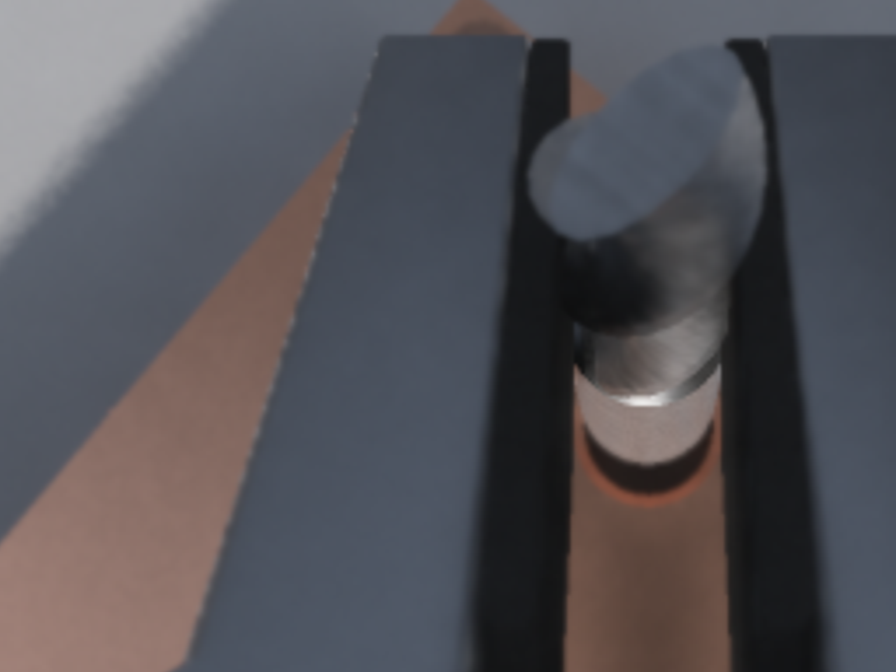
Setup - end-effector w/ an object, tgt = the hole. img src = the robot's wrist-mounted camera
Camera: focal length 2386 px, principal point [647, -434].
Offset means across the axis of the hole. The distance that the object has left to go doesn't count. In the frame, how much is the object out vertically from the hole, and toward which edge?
0.8 mm, toward the top edge
